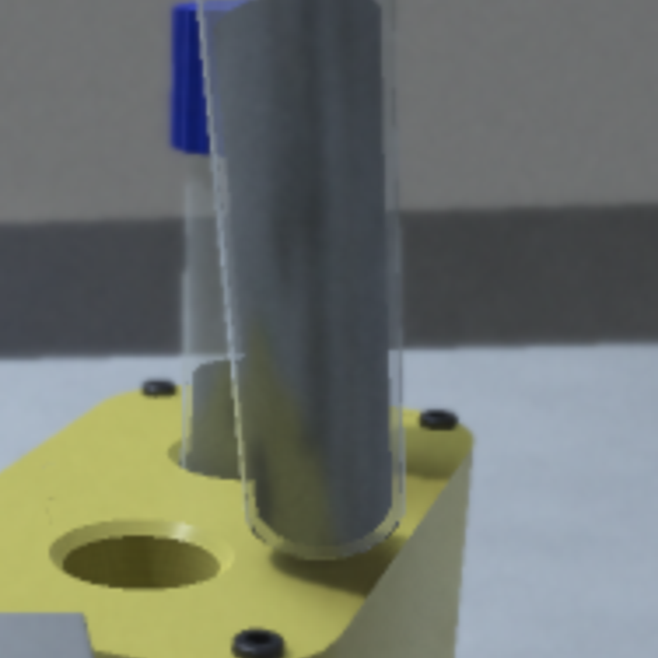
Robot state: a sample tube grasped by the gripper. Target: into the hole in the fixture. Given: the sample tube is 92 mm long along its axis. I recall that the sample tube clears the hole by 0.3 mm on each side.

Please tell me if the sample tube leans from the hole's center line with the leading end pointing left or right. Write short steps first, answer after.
Leading end at x=324, y=515
30 mm back along its center line: x=309, y=248
If it were straight, that would be at x=340, y=213
The difference has a component of 34.6 px left
At about 11.4 px/mm, that's 34.6 / 11.4 = 3.0 mm
Its back end leans asin(3.0 / 30) = 6° that way, so its leading end points right
So: Right
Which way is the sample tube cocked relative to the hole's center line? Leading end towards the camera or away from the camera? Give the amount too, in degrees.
Away, 17°
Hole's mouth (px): x=140, y=552
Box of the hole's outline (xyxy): [62, 523, 220, 584]
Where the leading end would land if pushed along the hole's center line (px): x=321, y=556
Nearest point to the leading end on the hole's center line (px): x=141, y=512
